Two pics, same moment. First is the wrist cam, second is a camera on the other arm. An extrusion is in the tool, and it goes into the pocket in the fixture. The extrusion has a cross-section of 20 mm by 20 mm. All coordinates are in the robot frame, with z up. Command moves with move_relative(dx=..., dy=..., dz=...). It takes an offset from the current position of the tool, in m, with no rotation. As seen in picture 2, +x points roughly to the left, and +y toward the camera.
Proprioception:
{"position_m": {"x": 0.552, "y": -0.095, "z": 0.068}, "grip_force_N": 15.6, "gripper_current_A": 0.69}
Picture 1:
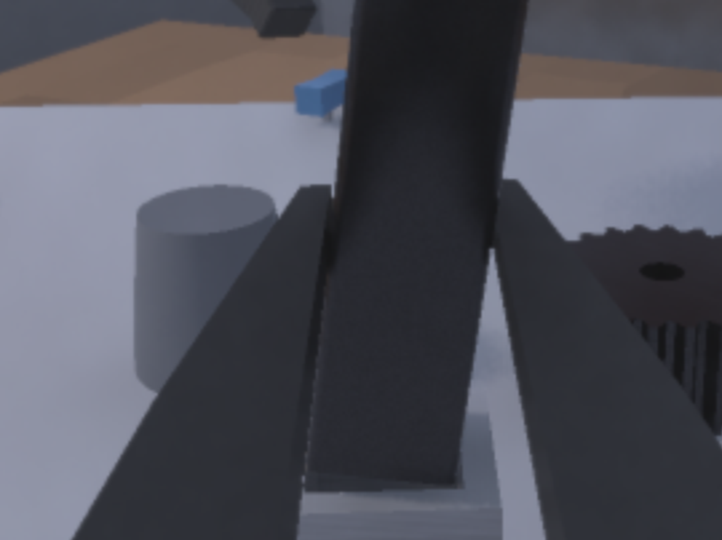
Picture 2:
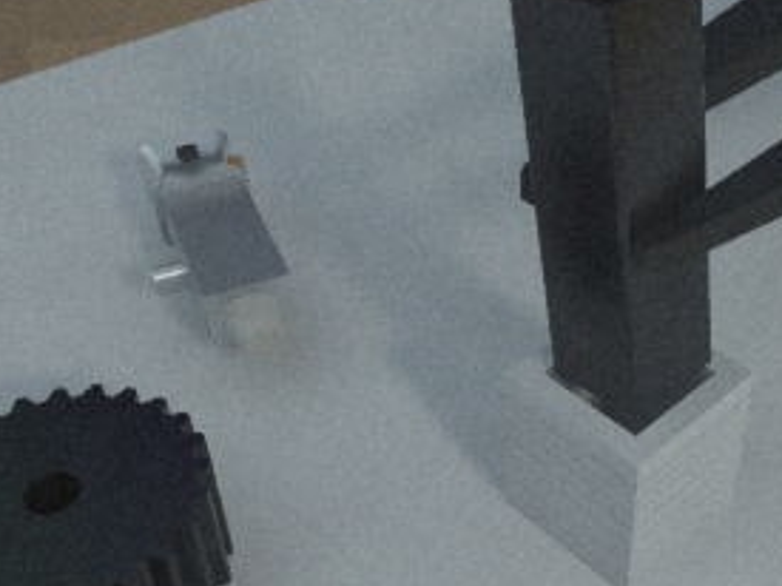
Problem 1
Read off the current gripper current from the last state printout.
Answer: 0.69 A

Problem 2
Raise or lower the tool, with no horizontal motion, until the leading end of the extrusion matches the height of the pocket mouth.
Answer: move_relative(dx=0.000, dy=0.000, dz=-0.002)
